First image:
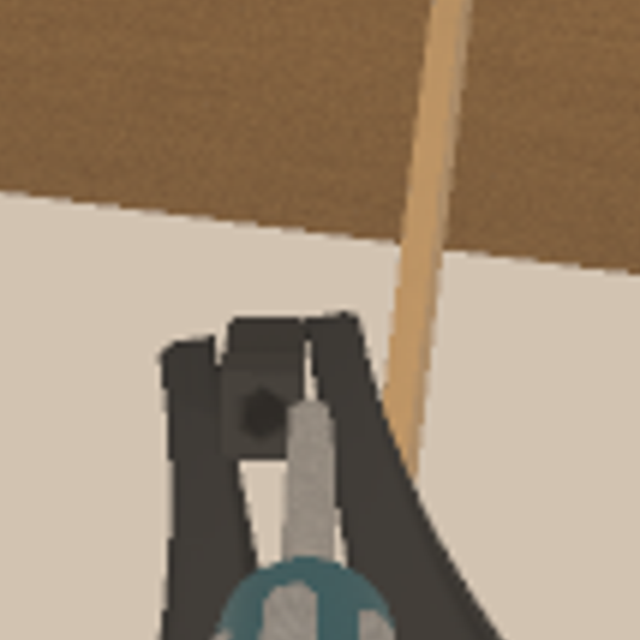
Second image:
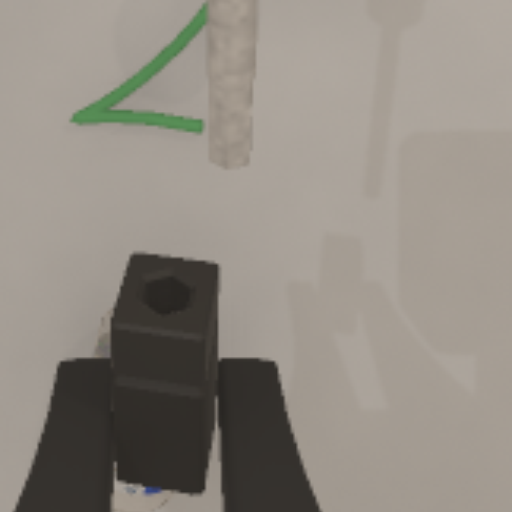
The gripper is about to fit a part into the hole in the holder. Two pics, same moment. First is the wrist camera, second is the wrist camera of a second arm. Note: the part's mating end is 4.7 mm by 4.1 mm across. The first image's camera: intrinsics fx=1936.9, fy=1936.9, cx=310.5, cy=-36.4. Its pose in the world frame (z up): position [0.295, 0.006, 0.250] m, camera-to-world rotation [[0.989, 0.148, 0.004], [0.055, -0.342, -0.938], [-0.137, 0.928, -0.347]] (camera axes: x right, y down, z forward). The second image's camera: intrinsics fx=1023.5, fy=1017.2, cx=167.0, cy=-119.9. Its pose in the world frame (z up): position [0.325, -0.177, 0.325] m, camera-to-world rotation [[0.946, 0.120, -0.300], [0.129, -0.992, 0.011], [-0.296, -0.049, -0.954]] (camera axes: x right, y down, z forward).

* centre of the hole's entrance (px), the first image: [261, 414]
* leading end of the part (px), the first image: [311, 417]
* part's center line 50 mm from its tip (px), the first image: [306, 608]
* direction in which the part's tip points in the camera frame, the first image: [0.01, -0.07, 1.00]
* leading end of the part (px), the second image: [229, 157]
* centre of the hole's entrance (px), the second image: [166, 291]
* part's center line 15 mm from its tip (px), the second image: [232, 28]
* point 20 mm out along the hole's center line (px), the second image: [165, 131]
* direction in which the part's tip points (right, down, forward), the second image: [0.01, 0.92, 0.39]
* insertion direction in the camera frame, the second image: [0.01, 0.92, 0.39]
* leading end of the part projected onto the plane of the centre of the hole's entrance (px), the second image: [226, 268]
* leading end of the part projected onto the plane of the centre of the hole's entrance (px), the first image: [312, 378]

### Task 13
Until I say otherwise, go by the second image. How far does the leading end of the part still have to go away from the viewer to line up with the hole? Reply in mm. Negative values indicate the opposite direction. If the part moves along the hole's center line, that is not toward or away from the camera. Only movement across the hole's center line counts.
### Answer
-3

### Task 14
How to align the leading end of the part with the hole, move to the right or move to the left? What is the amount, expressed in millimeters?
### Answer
left, 6 mm

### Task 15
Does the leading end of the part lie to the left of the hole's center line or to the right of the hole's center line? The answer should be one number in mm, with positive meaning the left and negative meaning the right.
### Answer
-6

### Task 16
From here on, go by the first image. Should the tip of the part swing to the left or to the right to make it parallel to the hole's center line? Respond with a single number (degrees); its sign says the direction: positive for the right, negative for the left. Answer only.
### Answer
0
